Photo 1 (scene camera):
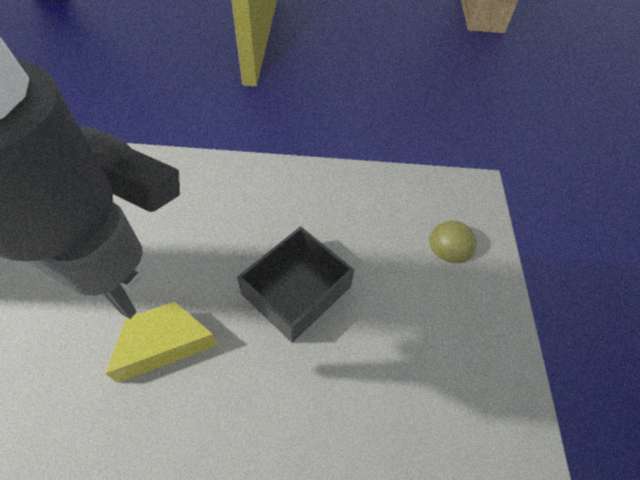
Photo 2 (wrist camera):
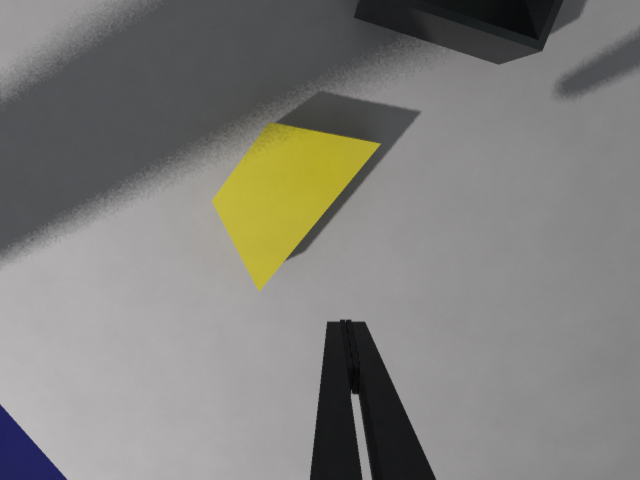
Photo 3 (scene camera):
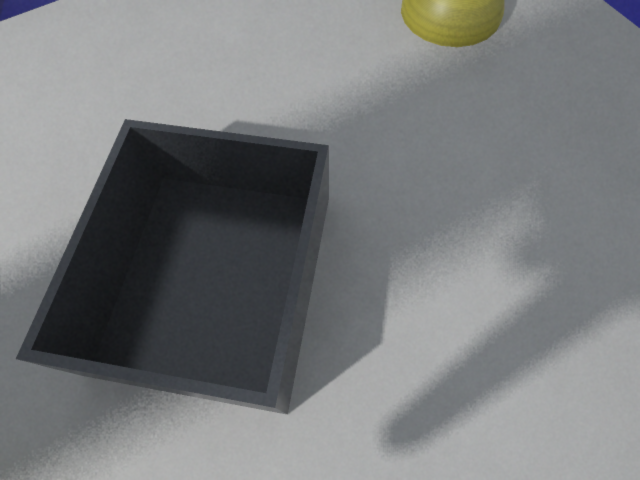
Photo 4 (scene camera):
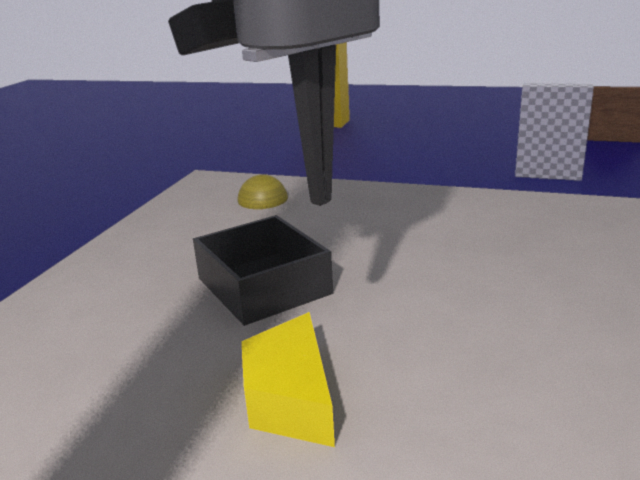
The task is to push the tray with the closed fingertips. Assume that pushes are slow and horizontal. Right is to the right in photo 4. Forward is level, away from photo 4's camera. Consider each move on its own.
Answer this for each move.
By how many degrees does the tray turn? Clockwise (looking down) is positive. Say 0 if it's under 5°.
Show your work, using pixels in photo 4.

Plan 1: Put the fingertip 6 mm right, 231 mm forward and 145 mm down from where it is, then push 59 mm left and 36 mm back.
Center of mass: [262, 270]
Path: [333, 246] to [276, 264]
Looking along the push, its line passes 21 mm right of the center of mass.
Pushing on the right turns it counterclockwise.
Answer: -14

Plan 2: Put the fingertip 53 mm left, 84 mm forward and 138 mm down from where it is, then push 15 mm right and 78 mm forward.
Center of mass: [262, 270]
Path: [268, 317] to [289, 273]
Looking along the push, its line passes 26 mm right of the center of mass.
Pushing on the right turns it counterclockwise.
Answer: -21

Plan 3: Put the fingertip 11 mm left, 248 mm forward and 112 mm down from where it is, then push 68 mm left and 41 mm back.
Center of mass: [262, 270]
Path: [316, 212] to [249, 232]
Looking along the push, its line passes 45 mm right of the center of mass.
Pushing on the right turns it counterclockwise.
Answer: -24

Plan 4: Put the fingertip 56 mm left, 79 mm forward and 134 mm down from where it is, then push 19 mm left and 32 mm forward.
Center of mass: [262, 270]
Path: [264, 316] to [245, 298]
Looking along the push, its line passes 36 mm left of the center of mass.
Pushing on the left turns it clockwise.
Answer: 8

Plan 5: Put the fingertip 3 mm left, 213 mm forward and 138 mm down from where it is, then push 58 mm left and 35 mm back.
Center of mass: [262, 270]
Path: [325, 248] to [267, 267]
Looking along the push, its line passes 11 mm right of the center of mass.
Pushing on the right turns it counterclockwise.
Answer: -15

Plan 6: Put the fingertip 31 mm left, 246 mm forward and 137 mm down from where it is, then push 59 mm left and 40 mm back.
Center of mass: [262, 270]
Path: [299, 235] to [242, 254]
Looking along the push, its line passes 50 mm right of the center of mass.
Pushing on the right turns it counterclockwise.
Answer: -30
